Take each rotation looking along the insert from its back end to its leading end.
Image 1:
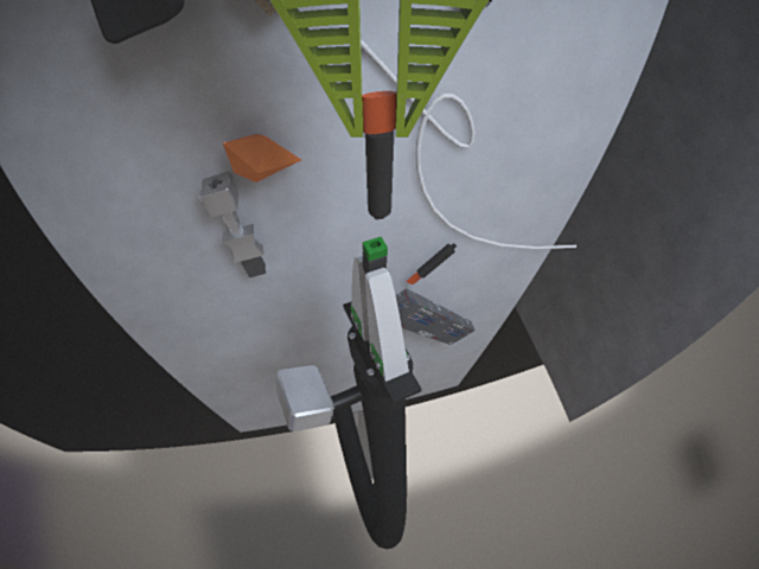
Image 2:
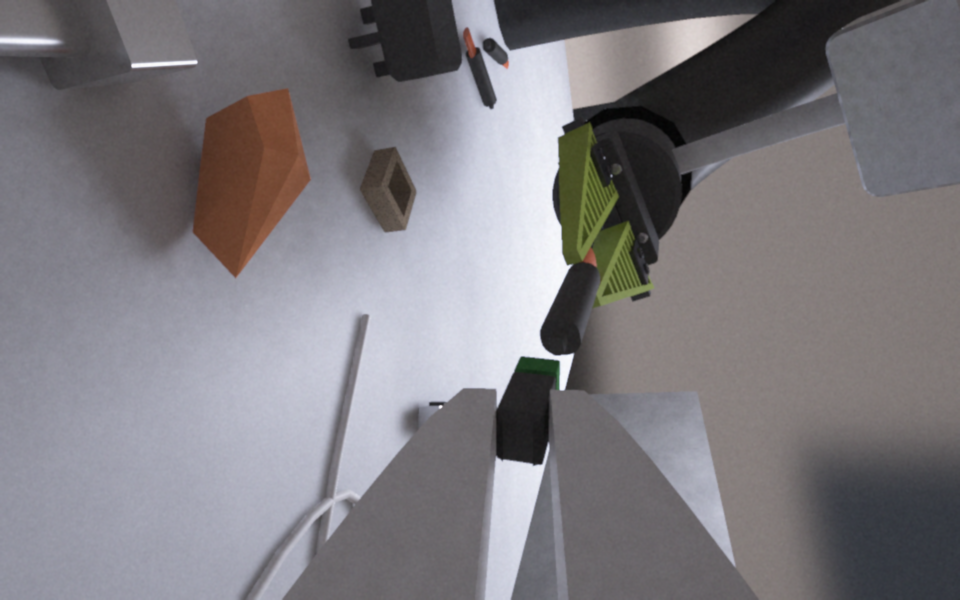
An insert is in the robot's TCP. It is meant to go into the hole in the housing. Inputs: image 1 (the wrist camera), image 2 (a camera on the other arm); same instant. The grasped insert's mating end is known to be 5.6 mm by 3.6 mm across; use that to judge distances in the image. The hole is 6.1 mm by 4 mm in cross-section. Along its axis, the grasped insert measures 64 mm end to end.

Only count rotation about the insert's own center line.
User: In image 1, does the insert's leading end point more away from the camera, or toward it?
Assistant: away

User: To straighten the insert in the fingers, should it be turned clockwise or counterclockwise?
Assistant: clockwise

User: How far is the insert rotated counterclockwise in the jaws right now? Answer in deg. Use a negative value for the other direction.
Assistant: 14
